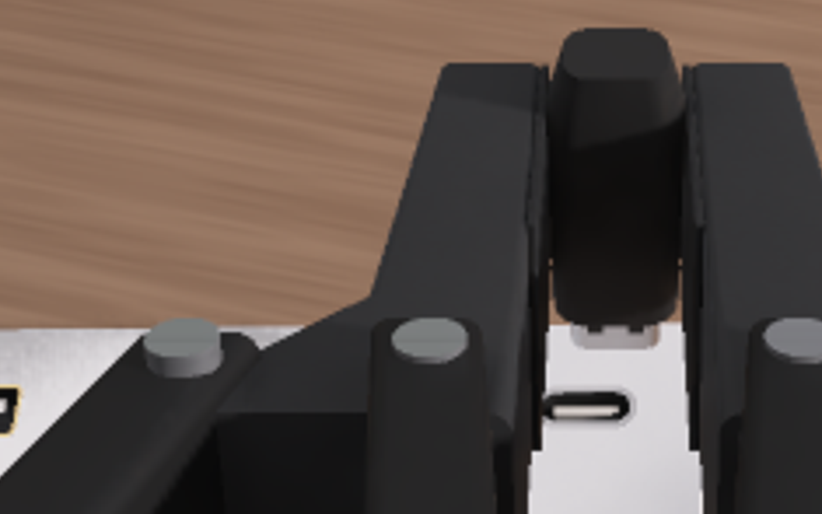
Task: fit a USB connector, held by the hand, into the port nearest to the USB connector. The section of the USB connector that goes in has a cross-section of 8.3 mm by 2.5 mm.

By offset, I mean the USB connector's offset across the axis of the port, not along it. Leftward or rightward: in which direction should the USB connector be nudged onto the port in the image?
Leftward

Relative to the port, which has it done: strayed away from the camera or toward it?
toward

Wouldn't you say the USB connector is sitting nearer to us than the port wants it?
Yes

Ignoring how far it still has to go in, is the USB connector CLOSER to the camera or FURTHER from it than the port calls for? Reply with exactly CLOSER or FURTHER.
CLOSER

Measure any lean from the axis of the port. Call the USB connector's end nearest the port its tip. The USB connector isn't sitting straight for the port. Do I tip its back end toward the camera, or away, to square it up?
Toward

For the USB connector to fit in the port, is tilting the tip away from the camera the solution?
Yes

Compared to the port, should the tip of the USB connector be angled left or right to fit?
Right.

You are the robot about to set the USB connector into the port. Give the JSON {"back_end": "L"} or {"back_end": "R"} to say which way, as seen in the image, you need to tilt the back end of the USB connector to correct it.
{"back_end": "L"}
